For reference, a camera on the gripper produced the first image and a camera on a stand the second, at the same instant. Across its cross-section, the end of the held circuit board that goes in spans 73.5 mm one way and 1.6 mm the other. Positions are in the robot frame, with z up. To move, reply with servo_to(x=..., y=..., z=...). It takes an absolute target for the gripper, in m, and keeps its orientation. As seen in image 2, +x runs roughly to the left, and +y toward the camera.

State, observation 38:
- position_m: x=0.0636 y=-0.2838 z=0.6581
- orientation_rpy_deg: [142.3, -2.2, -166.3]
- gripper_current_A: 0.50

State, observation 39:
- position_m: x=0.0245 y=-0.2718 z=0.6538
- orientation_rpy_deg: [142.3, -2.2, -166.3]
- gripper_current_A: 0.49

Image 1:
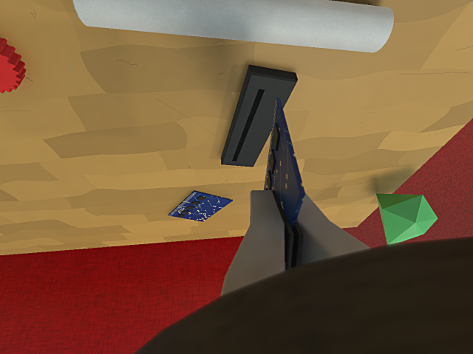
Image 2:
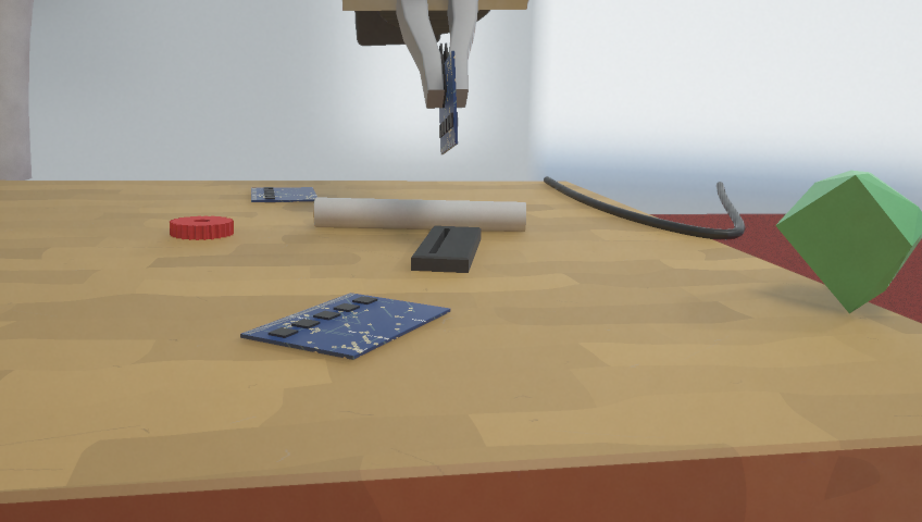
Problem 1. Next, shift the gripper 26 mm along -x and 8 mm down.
servo_to(x=-0.0015, y=-0.2718, z=0.6458)
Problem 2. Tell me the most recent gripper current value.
0.49 A
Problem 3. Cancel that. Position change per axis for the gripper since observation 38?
x=-0.0391 y=0.0120 z=-0.0043
